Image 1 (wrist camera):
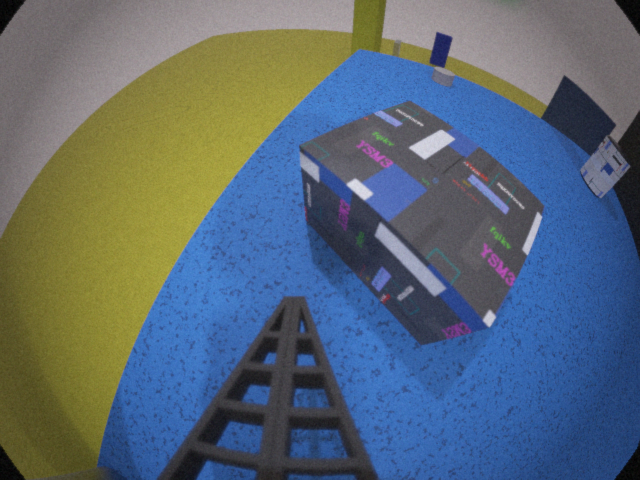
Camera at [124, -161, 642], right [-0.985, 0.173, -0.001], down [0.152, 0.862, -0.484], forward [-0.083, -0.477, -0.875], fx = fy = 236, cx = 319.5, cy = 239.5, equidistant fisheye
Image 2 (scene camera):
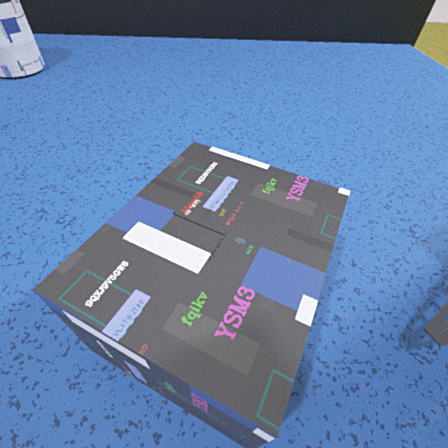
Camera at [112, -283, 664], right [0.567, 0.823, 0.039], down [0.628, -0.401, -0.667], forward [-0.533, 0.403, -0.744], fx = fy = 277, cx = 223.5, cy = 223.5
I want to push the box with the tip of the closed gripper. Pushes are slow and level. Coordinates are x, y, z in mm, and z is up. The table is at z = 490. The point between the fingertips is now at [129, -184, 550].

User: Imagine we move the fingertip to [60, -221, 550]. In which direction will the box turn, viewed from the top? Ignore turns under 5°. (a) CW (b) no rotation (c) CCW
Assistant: b

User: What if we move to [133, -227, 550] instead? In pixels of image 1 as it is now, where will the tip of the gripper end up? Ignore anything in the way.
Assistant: [276, 216]

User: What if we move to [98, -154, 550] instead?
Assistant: [390, 362]

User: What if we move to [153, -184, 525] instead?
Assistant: [254, 321]

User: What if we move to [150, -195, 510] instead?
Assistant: [264, 306]

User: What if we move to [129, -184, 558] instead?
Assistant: [293, 298]

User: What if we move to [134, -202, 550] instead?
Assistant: [278, 264]
